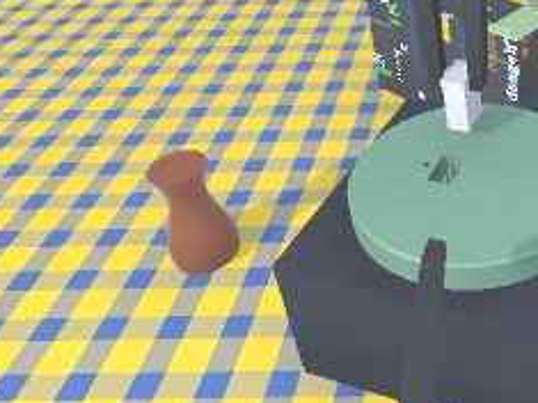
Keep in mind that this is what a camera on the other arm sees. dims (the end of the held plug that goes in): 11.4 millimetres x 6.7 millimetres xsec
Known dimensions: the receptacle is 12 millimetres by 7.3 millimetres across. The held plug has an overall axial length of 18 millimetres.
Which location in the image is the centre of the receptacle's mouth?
[446, 169]

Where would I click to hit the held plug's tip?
[465, 120]

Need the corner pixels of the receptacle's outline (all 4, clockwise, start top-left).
[443, 154], [466, 158], [450, 184], [426, 180]

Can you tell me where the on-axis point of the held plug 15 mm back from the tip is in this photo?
[460, 78]

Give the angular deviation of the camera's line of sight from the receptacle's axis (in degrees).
51°

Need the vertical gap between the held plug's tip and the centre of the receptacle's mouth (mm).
4.1 mm

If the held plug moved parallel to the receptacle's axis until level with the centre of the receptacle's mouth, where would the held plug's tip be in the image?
[466, 131]

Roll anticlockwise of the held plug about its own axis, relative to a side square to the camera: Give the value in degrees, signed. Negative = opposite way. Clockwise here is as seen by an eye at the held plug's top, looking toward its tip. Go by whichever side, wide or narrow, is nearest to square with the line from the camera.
-24

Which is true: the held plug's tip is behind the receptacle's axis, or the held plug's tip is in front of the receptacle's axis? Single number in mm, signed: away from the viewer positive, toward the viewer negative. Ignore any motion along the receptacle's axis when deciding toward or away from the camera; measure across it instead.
17.4

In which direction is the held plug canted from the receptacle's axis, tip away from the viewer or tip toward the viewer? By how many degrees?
Toward, 1°

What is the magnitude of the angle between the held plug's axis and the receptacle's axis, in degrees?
2°
